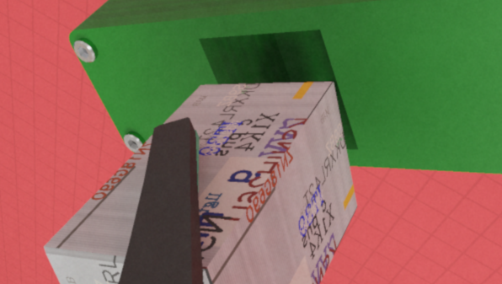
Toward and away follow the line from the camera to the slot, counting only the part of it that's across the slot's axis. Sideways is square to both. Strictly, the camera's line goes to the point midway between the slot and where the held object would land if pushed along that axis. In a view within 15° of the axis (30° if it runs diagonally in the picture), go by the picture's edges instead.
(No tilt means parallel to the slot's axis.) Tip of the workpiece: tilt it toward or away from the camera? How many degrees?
Toward, 9°

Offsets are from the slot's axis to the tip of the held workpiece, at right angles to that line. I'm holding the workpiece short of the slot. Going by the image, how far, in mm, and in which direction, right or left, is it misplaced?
6.6 mm, right

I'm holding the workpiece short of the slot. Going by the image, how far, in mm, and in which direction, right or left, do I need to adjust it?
6.6 mm, left

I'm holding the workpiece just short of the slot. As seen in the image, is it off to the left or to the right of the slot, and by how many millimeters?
To the right, 6.6 mm

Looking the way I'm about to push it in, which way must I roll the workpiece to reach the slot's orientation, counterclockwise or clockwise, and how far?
Counterclockwise, 3°.

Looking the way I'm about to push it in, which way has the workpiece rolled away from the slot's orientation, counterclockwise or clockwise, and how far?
Clockwise, 3°.

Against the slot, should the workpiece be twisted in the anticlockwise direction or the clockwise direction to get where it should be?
anticlockwise

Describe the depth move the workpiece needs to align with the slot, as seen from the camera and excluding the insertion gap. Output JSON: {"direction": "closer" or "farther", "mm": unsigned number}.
{"direction": "farther", "mm": 6.3}

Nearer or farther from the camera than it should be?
nearer
